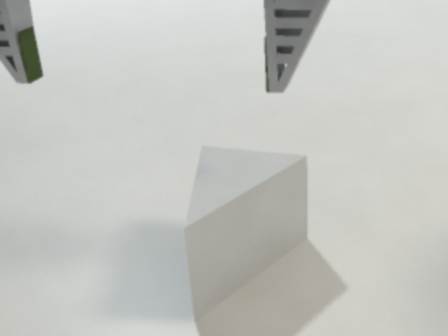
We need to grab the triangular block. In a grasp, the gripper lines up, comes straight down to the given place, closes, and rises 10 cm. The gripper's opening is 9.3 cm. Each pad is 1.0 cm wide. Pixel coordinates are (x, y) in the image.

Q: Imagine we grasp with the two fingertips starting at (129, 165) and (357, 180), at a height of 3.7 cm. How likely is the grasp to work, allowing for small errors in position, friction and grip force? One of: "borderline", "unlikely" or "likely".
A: borderline
